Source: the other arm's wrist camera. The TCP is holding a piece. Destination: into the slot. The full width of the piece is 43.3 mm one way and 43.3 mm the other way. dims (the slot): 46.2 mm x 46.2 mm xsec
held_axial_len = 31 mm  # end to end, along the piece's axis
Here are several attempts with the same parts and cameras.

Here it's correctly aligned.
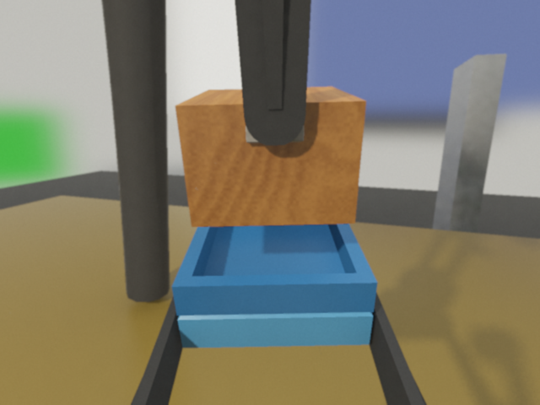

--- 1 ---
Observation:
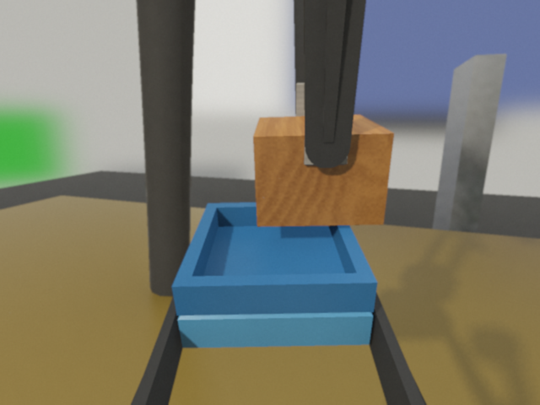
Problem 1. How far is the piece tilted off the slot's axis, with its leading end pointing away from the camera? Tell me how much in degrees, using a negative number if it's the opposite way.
-1
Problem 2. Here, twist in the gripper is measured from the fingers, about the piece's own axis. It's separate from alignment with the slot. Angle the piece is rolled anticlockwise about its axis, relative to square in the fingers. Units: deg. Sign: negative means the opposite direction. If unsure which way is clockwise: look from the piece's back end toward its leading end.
0
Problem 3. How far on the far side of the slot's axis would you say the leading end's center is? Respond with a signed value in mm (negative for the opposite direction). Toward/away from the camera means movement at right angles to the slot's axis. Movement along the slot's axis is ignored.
23.8
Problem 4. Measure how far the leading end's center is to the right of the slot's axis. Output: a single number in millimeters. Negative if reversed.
14.8
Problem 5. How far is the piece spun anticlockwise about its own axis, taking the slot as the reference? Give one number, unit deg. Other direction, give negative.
-1
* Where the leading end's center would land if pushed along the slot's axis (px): (313, 205)

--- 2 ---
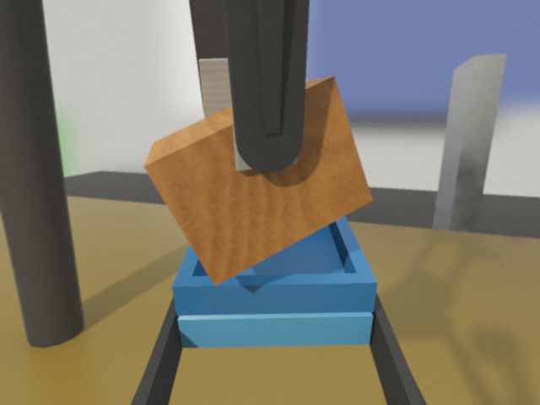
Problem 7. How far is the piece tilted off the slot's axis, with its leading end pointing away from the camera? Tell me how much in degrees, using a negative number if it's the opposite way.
0
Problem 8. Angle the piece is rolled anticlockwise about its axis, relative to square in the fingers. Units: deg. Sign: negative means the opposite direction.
1
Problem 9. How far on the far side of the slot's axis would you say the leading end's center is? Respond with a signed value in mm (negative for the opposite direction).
-10.2
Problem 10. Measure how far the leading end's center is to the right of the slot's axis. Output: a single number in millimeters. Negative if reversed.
-0.6
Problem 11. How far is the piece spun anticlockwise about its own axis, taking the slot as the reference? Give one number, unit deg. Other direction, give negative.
18
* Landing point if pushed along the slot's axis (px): (271, 249)

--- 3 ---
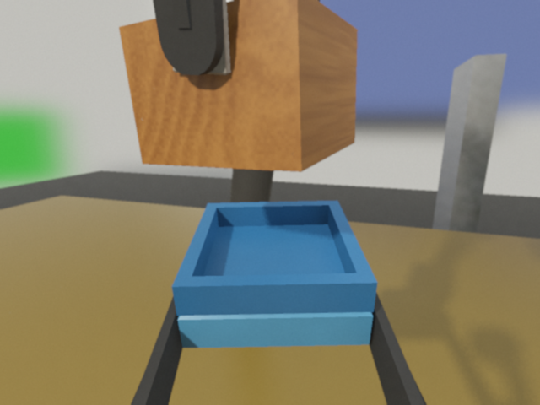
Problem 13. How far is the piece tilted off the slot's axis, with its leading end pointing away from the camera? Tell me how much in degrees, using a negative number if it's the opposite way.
-7
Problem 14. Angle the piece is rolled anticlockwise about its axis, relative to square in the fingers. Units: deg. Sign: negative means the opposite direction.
0
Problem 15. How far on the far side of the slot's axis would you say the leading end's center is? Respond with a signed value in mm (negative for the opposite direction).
-9.3
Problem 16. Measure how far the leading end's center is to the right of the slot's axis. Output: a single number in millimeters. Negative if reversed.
-3.8
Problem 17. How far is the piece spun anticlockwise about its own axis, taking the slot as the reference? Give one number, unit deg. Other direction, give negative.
-27
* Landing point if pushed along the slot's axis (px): (262, 248)

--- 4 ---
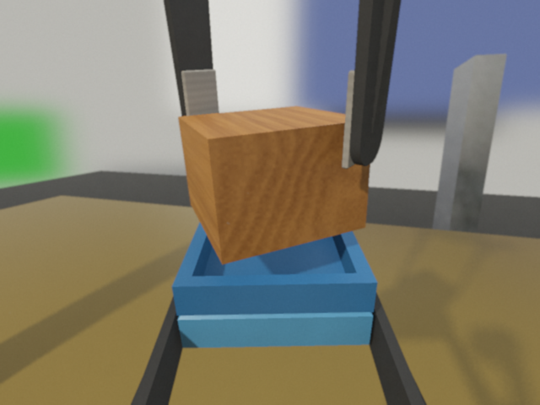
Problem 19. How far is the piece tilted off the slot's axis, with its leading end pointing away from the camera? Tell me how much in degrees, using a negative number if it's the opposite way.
-1
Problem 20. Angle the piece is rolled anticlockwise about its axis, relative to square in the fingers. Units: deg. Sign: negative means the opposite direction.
-28
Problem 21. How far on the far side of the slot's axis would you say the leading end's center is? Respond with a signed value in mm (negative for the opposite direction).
-2.3
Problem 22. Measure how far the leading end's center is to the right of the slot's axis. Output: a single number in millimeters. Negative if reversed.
-1.3
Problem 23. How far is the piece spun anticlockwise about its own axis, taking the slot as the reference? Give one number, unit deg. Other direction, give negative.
23
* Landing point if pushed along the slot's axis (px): (269, 237)

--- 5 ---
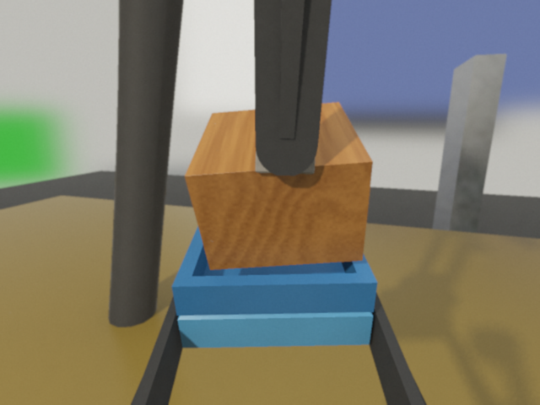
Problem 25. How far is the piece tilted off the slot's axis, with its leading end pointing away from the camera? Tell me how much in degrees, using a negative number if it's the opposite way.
11
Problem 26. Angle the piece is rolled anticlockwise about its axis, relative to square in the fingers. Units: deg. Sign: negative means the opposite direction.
-2
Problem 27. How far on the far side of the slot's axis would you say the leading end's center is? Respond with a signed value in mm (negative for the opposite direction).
0.5
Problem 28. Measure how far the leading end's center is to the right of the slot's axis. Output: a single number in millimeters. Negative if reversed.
3.3
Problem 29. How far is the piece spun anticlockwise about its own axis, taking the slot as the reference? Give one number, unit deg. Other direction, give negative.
-1
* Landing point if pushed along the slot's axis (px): (282, 233)
